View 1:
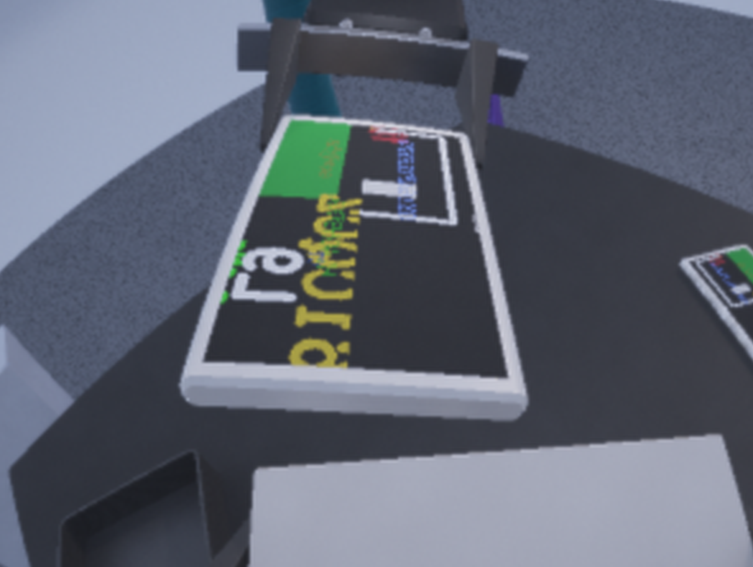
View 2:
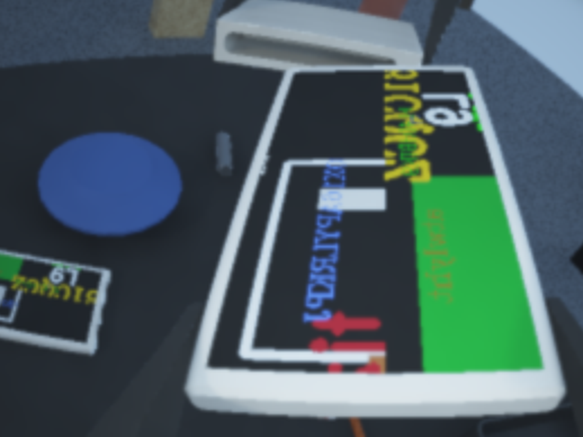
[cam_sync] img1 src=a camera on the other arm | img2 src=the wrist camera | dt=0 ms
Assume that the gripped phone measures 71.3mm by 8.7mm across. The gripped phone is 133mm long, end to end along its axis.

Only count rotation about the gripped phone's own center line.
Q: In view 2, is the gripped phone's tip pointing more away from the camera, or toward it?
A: Away
